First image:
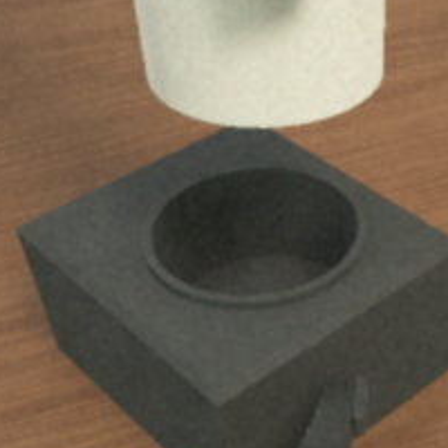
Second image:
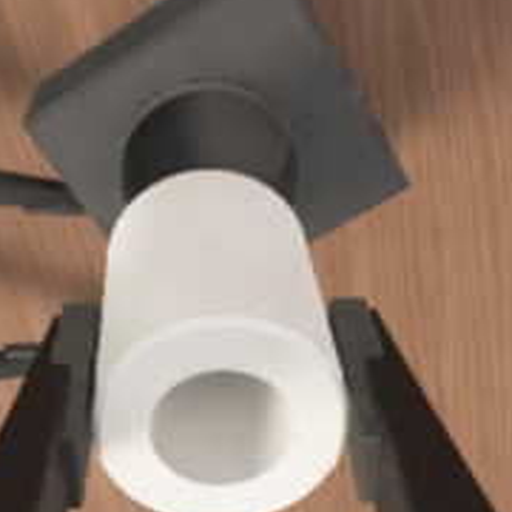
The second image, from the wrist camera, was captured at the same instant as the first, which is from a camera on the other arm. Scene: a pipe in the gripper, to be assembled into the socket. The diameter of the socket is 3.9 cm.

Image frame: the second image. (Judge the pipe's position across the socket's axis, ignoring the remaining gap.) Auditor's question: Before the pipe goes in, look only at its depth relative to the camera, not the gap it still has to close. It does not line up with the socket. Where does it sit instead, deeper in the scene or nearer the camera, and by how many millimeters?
Deeper in the scene, 5.1 mm
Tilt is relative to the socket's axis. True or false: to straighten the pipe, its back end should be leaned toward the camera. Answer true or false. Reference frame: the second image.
true
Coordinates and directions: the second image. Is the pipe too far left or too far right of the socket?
left
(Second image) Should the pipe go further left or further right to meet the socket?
right
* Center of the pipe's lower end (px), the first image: (266, 67)
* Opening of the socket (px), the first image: (255, 227)
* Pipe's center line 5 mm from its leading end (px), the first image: (264, 37)
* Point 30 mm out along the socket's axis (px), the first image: (236, 80)
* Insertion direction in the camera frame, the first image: [0.01, 0.69, 0.73]
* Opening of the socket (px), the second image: (209, 177)
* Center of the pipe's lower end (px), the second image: (207, 262)
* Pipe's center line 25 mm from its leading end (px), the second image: (213, 331)
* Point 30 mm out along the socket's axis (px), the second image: (211, 234)
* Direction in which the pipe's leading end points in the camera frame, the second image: [-0.03, -0.52, 0.85]
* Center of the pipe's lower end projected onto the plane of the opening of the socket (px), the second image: (205, 198)
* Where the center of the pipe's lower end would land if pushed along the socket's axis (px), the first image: (282, 226)
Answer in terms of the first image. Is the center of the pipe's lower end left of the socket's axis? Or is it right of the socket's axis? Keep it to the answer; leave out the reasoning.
Right
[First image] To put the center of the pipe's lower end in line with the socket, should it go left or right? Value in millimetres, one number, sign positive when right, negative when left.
-5.1
